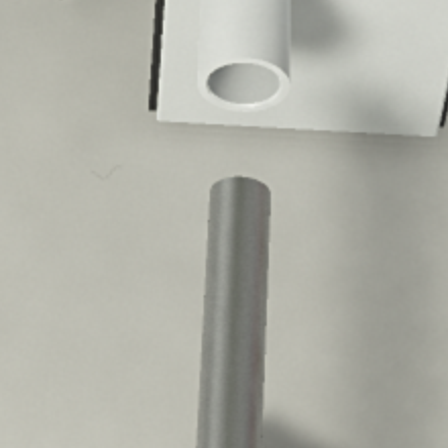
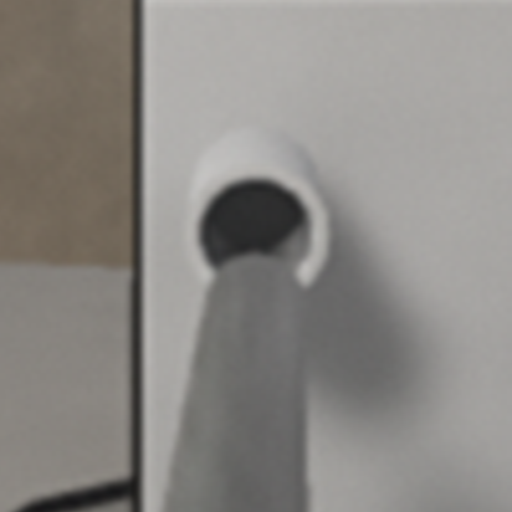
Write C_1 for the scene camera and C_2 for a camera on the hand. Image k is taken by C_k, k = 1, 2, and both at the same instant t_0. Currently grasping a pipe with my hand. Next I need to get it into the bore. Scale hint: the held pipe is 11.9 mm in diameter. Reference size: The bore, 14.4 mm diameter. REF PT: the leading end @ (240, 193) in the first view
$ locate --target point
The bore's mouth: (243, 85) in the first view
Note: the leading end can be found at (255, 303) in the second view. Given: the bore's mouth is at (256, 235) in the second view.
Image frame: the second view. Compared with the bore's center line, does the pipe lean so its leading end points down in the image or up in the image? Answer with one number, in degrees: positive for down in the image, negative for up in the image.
0
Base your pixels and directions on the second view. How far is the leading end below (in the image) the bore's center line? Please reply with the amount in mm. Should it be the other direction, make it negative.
4
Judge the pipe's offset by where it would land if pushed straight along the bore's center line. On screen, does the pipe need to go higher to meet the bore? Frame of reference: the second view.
Yes
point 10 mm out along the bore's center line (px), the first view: (242, 126)
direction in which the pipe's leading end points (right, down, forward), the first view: [0.08, -0.77, 0.63]
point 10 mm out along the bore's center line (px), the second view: (256, 250)
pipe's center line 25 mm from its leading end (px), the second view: (250, 356)
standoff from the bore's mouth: 23 mm
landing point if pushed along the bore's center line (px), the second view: (255, 263)
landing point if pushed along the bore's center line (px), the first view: (242, 96)
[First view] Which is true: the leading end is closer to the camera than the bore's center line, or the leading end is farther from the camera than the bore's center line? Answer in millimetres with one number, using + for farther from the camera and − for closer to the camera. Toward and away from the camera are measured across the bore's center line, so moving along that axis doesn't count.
4
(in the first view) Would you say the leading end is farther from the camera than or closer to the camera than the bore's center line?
farther
